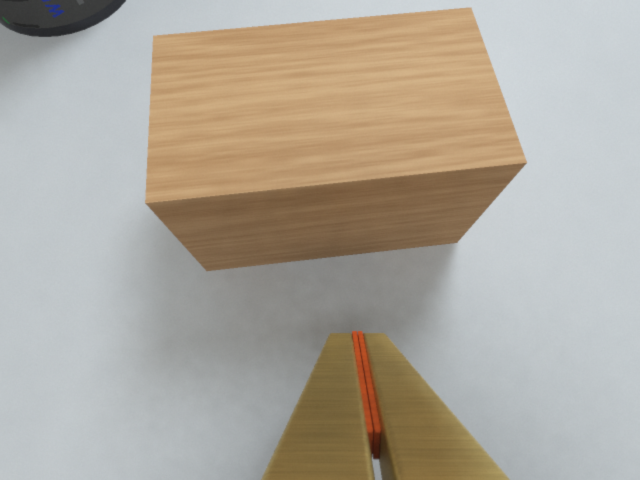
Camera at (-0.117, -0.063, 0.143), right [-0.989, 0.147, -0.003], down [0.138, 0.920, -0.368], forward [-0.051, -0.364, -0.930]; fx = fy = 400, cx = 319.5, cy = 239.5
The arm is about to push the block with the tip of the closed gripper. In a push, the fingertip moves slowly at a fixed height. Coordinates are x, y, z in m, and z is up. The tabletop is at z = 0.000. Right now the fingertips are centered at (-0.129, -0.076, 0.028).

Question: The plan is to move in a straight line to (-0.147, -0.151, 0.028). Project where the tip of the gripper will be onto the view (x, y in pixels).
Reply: (370, 118)

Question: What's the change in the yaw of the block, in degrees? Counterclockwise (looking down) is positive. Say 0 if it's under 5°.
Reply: 29
